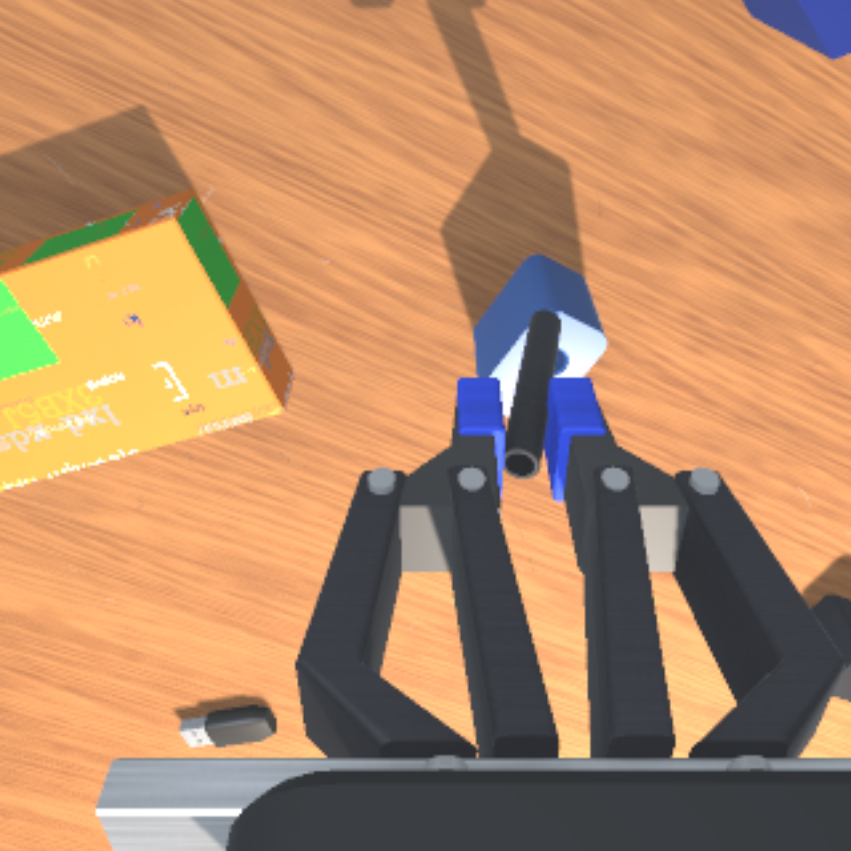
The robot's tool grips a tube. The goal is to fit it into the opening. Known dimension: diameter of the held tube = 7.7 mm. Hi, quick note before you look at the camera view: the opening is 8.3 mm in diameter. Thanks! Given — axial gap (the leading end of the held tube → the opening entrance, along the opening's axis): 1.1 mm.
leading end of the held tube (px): (545, 323)
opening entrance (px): (550, 362)
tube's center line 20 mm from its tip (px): (536, 375)
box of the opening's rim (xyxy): [533, 348, 566, 374]
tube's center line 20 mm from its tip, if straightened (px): (557, 375)
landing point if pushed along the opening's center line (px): (545, 320)
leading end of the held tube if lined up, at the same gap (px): (550, 364)

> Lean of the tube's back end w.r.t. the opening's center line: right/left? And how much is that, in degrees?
13° left

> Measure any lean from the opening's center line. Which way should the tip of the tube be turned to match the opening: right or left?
Left

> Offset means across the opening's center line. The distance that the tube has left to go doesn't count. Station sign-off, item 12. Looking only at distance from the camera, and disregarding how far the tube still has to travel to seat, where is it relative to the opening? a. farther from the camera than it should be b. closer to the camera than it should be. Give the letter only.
b

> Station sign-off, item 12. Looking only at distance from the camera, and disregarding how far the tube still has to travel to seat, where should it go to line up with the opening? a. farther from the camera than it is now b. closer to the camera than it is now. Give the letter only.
a
